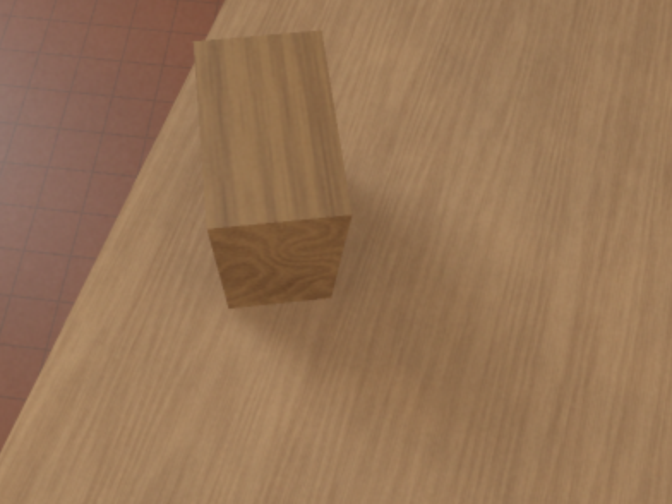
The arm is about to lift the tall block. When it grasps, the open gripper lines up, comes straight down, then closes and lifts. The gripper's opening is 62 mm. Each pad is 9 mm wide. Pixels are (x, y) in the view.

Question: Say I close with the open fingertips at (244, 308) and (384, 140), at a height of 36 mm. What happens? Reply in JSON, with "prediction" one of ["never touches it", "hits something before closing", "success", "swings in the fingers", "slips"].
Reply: {"prediction": "slips"}
